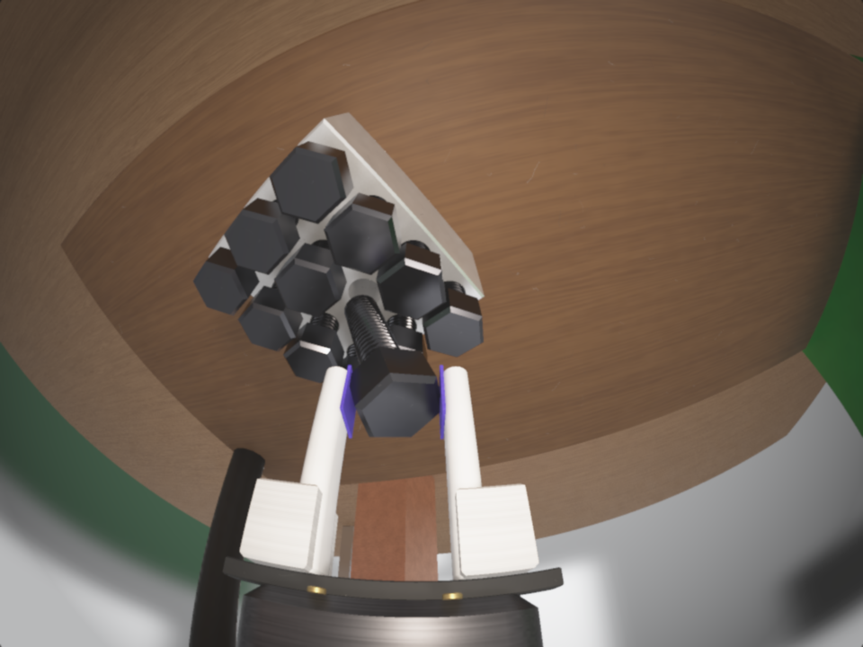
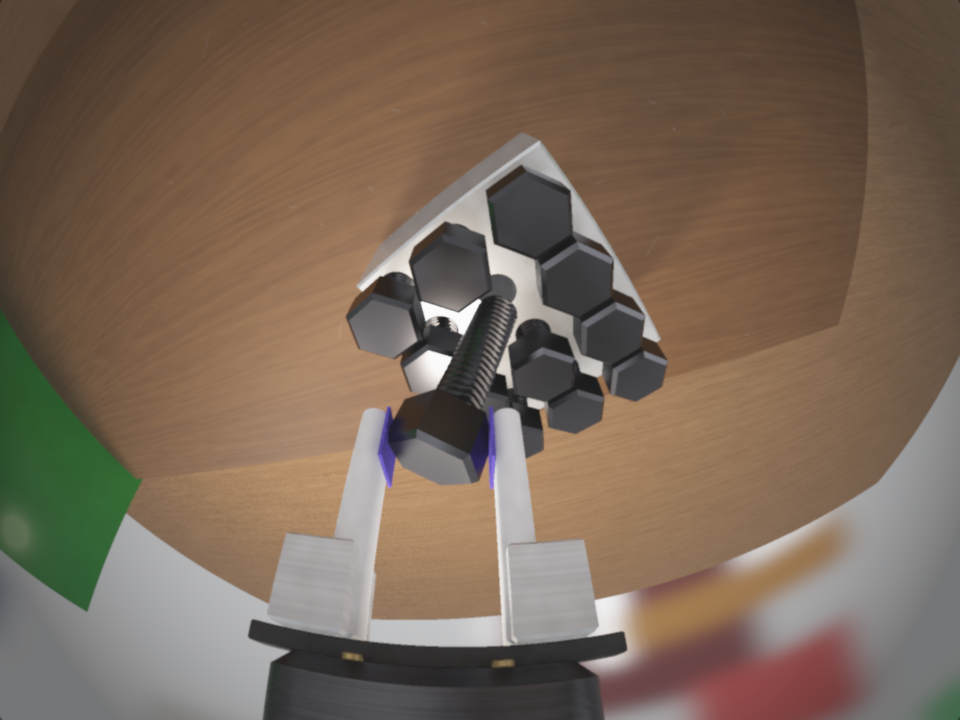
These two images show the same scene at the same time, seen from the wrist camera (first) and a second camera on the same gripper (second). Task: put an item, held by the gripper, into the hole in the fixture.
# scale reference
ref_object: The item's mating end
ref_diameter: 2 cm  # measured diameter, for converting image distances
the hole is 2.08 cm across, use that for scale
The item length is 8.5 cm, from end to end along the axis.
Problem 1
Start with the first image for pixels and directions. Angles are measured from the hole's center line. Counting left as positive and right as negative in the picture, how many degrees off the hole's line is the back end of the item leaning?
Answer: -16°
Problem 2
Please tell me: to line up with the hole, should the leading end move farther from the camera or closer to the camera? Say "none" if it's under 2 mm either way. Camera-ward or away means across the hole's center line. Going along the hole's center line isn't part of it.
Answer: none
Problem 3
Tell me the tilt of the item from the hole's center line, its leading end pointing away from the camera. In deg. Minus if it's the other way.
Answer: +14
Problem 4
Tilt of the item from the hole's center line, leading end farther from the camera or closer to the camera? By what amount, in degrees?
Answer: farther, 14°
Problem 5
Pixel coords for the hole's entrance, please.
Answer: [364, 292]
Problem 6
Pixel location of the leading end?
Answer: [361, 309]
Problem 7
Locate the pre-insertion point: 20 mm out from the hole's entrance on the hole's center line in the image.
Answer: [359, 312]
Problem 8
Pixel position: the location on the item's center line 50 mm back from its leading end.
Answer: [380, 358]
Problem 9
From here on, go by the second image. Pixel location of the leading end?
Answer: [498, 310]
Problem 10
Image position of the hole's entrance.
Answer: [497, 291]
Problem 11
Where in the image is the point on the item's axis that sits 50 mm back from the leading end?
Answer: [463, 387]
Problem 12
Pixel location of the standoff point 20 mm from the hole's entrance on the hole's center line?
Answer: [499, 311]
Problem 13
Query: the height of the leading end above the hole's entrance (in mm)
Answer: 18.4 mm
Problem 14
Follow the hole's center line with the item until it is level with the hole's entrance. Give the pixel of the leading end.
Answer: [496, 292]
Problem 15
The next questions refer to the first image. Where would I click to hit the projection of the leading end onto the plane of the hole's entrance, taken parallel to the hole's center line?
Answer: [365, 291]
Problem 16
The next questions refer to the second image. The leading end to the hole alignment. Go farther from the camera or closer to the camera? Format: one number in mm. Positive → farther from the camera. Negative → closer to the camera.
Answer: -0.7
